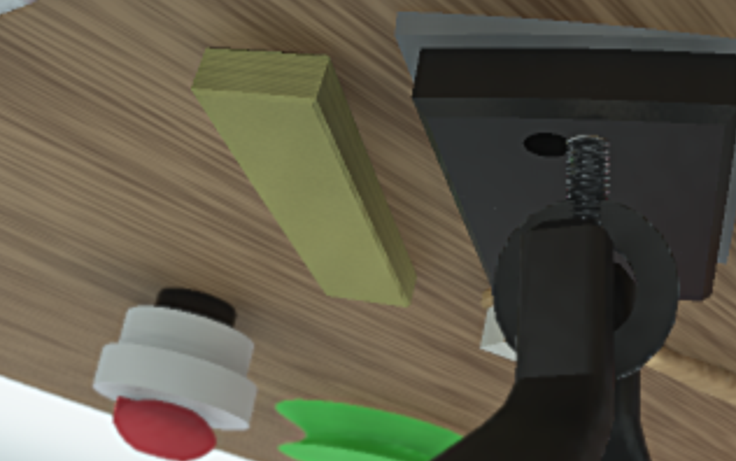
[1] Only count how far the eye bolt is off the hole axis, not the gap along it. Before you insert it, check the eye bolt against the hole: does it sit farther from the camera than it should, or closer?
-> Closer
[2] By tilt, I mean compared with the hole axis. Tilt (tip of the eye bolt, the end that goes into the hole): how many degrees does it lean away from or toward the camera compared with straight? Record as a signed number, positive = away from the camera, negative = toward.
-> -13°
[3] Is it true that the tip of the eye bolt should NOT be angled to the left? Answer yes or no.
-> yes
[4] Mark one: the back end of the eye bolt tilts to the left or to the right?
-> right
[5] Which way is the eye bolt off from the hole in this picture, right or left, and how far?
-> Right, 5 mm
